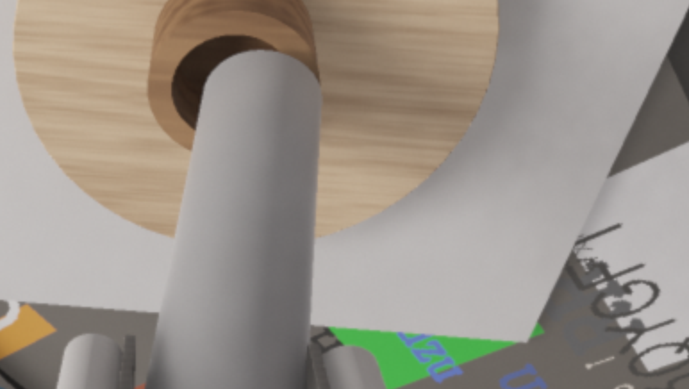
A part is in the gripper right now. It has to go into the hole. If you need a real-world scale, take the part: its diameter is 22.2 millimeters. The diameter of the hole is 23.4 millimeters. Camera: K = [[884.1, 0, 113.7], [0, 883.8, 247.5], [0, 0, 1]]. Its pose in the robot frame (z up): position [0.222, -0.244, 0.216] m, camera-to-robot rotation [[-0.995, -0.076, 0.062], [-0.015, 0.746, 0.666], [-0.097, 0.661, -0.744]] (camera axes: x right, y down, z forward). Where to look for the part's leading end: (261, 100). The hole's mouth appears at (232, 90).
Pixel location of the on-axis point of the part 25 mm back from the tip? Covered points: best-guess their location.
(250, 189)

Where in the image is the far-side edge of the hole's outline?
(234, 140)

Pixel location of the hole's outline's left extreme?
(171, 93)

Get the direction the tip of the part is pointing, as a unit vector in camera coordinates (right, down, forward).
[0.19, -0.72, 0.67]

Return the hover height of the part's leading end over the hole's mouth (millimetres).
1.6

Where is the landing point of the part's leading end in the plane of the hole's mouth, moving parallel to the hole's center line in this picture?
(261, 95)

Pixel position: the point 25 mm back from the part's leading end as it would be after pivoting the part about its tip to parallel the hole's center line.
(265, 179)

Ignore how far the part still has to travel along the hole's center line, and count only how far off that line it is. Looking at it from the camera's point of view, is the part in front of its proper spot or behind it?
behind

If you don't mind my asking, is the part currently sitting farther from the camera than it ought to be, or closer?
farther

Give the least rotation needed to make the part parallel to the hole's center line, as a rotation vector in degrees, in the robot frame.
[6, -5, 0]

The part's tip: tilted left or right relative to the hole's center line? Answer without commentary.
Right

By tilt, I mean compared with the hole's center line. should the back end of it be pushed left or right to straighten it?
right

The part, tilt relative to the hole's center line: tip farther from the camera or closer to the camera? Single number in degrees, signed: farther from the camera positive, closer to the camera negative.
-5

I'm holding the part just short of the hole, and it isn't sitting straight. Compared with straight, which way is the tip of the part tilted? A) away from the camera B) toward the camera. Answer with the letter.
B

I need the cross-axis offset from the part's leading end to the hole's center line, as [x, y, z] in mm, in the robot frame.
[5.6, -0.8, 0.0]

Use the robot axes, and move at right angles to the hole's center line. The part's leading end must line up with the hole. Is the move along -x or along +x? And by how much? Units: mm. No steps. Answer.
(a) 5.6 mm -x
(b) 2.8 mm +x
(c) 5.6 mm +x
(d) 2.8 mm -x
c

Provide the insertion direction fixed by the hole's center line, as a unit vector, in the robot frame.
[0.00, 0.00, -1.00]

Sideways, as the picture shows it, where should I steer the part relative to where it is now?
Further left

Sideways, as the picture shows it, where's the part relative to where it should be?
Too far right
